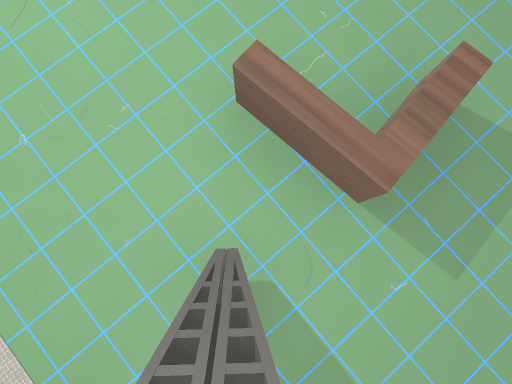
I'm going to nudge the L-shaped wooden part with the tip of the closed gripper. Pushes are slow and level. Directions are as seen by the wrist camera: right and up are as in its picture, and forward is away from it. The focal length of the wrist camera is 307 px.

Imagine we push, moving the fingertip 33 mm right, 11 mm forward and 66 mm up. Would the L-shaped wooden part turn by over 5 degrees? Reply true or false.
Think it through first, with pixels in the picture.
The push goes from [227, 261] to [301, 113].
In the picture, it goes mostly up.
The center of mass is at [355, 123]. Projected to the push's height, it's at [351, 128].
The push's line passes left of the center of mass.
Pushing up, left of the center of mass, turns it clockwise.
Answer: true

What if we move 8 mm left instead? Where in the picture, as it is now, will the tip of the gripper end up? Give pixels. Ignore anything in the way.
[209, 261]

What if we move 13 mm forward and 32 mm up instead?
[230, 186]

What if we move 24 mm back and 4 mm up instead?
[221, 266]

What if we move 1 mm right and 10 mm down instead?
[230, 285]
